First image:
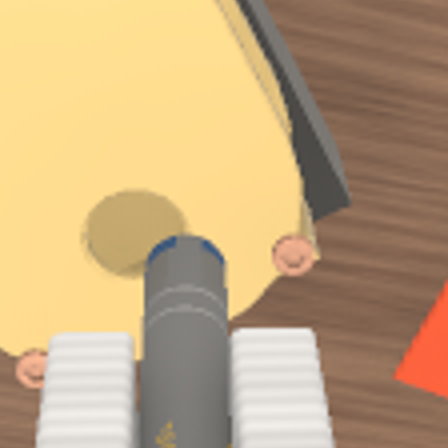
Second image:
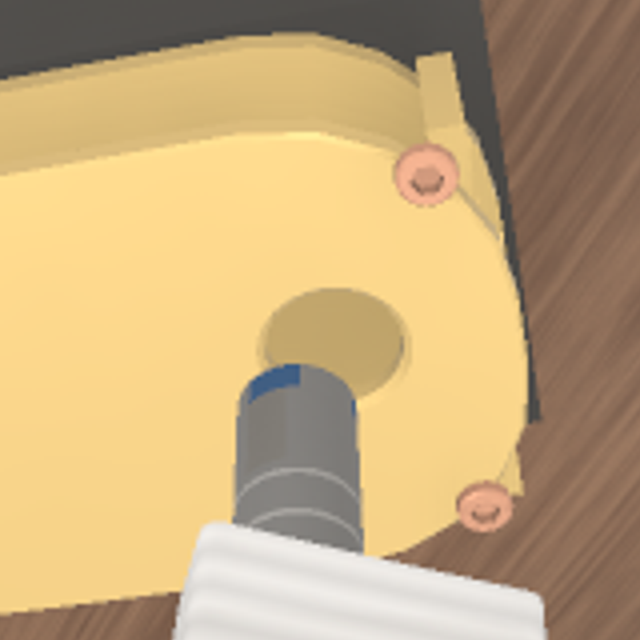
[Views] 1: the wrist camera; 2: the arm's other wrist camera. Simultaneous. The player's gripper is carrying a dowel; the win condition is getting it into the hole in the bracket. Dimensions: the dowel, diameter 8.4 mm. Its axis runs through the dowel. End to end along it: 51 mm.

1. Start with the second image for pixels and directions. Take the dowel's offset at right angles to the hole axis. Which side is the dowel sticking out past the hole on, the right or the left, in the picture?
left
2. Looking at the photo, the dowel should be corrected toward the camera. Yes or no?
No
